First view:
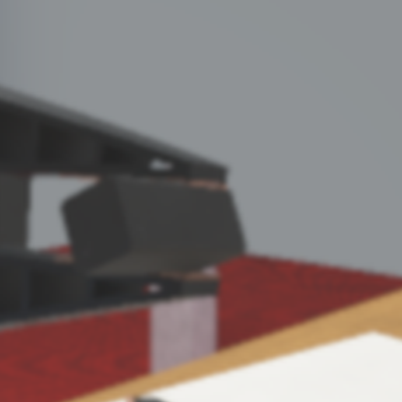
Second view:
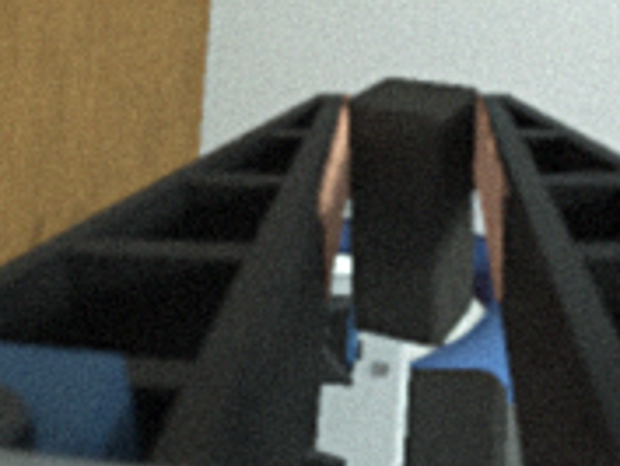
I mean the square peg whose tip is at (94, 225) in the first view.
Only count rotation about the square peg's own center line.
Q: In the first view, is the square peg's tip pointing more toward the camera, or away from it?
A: toward
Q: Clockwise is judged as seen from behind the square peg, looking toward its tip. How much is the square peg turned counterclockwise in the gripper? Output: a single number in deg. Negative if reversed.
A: -24
